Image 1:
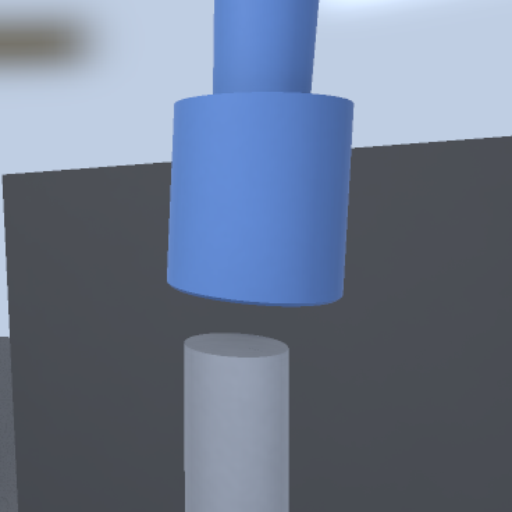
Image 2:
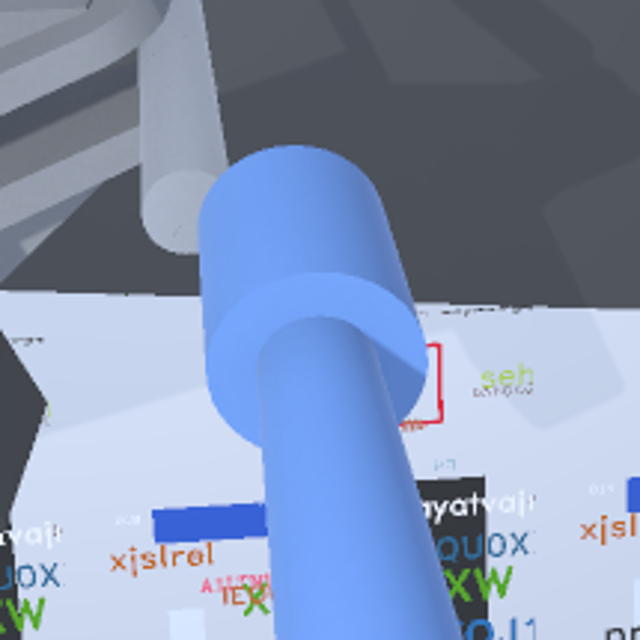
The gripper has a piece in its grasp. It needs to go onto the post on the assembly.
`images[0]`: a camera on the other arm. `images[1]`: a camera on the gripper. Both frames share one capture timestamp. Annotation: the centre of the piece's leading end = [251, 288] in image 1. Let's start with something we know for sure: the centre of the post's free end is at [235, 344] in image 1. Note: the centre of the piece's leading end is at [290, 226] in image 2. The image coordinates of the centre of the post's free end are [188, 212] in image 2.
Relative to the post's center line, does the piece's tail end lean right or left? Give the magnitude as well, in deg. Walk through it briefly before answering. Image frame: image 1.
Leading end at [251, 288]
20 mm back along its center line: [261, 72]
If it were straight, that would be at [250, 73]
The difference has a component of 11.3 px right
At about 11.3 px/mm, that's 11.3 / 11.3 = 1.0 mm
Its tail end leans asin(1.0 / 20) = 3° that way, so its leading end points left
Answer: 3° right

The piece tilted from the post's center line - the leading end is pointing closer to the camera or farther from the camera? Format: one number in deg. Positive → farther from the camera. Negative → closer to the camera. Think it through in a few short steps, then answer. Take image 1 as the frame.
Leading end at [251, 288]
20 mm back along its center line: [261, 72]
If it were straight, that would be at [250, 73]
The difference has a component of 1.6 px closer to the camera
At about 2.43 px/mm, that's 1.6 / 2.43 = 0.7 mm
Its tail end leans asin(0.7 / 20) = 2° that way, so its leading end points farther from the camera
Answer: 2

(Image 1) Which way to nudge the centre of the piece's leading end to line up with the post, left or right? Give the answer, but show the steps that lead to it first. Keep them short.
Leading end at [251, 288], post at [235, 344]
Gap along the axis ≈ 3.3 mm
Pushed straight on, it lands at [251, 324]
Its miss has a component of 16.2 px right
Scale that way ≈ 11.98 px/mm
Offset = 16.2 / 11.98 = 1.4 mm
Answer: Left

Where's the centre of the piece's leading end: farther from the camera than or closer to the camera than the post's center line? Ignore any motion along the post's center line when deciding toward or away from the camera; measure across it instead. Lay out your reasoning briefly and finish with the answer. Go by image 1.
Image 1: leading end at [251, 288], post at [235, 344]
Image 2: leading end at [290, 226], post at [188, 212]
Let g be the gap along the axis, d the offset away from image 1's camera, and s the offset to the right in image 1
s ≈ 1.4 mm
In image 1 it looks 5.1 mm out along the axis: 0.97 g + 0.23 d = 5.1
In image 2 it looks 8.4 mm across the axis (right is positive): 0.99 d + 0.13 s = 8.4
Solving: g = 3.3 mm, d = 8.3 mm
Answer: Farther
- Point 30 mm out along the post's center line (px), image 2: [211, 465]
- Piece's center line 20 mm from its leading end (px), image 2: [322, 399]
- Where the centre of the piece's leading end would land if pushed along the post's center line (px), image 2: [285, 206]
